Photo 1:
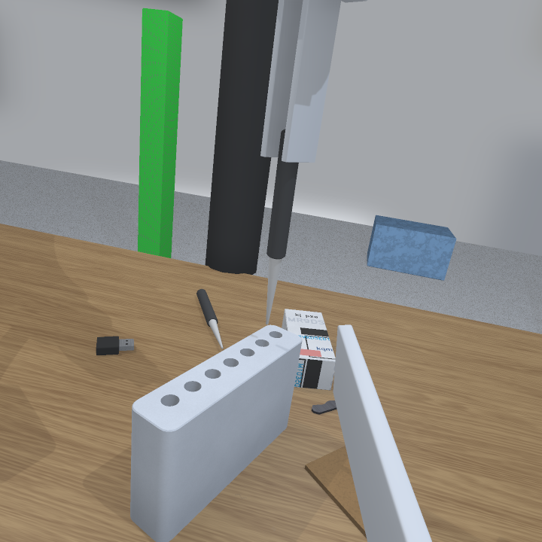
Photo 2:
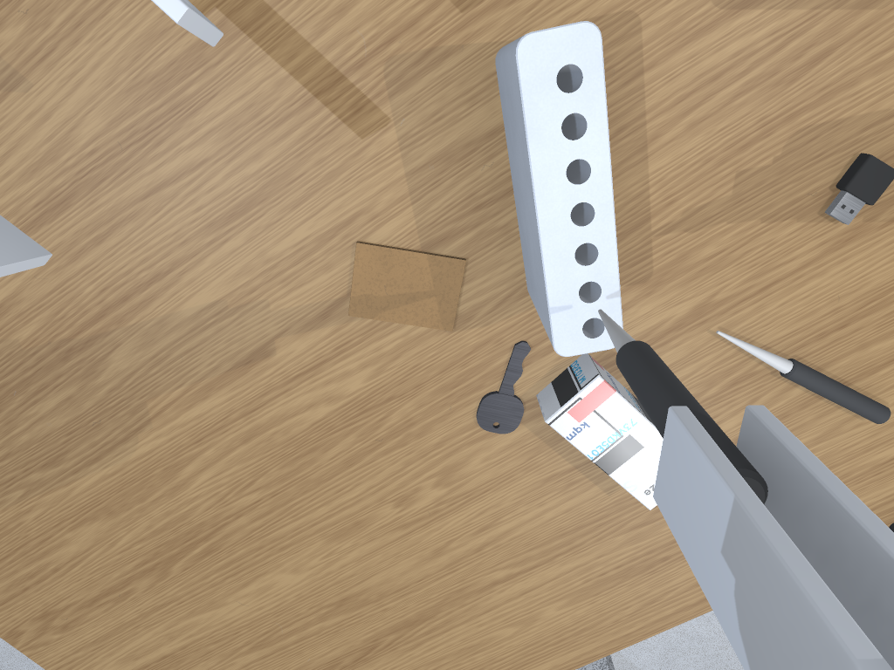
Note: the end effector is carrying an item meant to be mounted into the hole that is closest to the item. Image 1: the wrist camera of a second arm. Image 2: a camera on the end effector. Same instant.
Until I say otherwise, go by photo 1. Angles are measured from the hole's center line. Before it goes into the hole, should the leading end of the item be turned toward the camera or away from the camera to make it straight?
toward
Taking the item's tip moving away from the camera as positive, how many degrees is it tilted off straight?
6°
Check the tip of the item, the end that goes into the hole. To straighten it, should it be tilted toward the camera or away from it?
Toward the camera
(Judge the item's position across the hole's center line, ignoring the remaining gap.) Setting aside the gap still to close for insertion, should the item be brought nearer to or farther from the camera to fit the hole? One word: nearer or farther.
nearer
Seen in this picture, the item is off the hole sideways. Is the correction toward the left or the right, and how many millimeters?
Toward the left, 1 mm
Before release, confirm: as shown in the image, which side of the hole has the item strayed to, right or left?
Right
